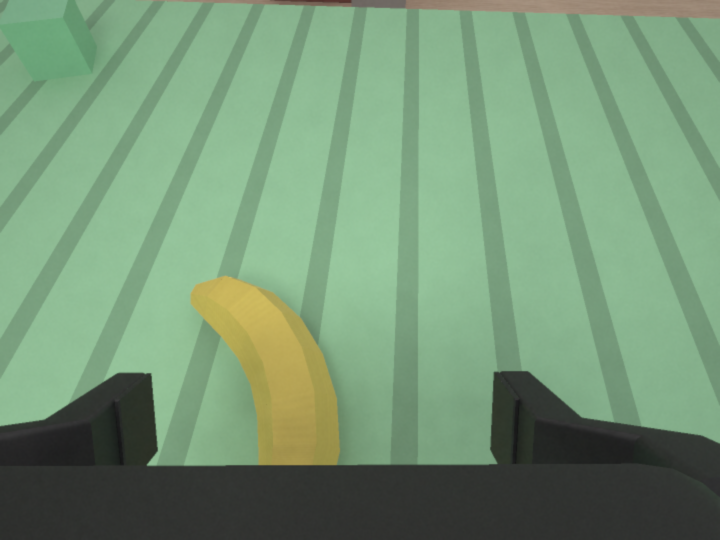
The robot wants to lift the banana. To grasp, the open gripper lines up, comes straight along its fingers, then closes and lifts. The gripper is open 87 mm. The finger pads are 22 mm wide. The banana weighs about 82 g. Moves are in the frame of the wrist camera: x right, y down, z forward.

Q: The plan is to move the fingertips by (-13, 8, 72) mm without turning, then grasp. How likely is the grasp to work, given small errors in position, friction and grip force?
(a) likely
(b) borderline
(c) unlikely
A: b
